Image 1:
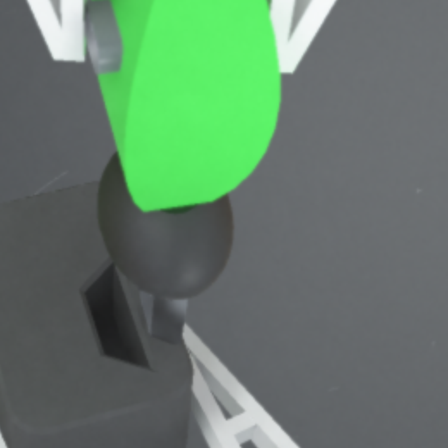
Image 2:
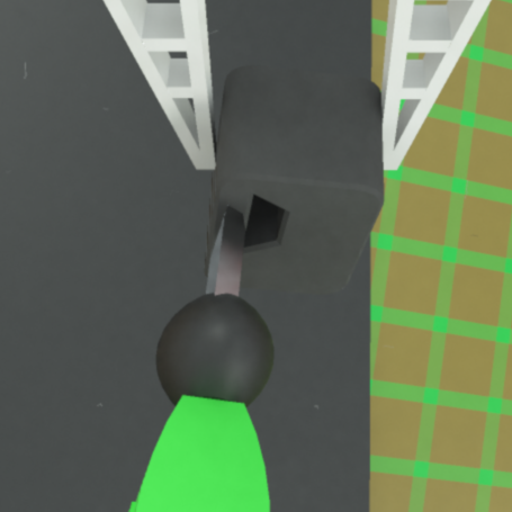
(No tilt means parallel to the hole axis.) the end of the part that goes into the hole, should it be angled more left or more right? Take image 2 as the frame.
left
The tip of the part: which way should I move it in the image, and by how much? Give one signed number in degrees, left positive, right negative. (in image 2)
2°
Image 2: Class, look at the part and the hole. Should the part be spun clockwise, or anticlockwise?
anticlockwise
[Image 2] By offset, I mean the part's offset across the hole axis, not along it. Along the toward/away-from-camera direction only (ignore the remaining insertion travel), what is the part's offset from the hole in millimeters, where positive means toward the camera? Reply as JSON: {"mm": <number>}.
{"mm": 2.4}
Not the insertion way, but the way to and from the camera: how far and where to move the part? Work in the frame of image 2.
2.4 mm farther from the camera
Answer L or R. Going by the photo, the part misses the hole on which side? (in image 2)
L
